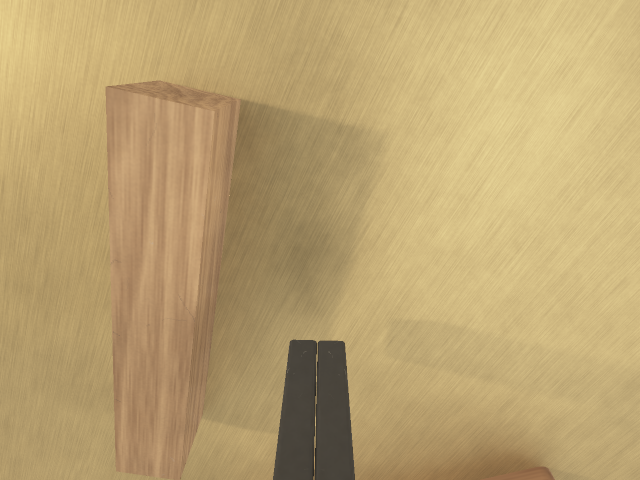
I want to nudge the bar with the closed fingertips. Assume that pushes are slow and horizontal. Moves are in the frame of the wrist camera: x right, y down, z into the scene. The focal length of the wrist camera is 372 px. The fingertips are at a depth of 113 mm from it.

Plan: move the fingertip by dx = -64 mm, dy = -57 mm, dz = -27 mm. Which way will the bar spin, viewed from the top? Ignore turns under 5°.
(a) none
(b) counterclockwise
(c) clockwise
b

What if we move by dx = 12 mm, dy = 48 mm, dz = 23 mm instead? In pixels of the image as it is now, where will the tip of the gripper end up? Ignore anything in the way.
(350, 469)

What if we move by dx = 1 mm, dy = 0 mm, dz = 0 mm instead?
(318, 359)
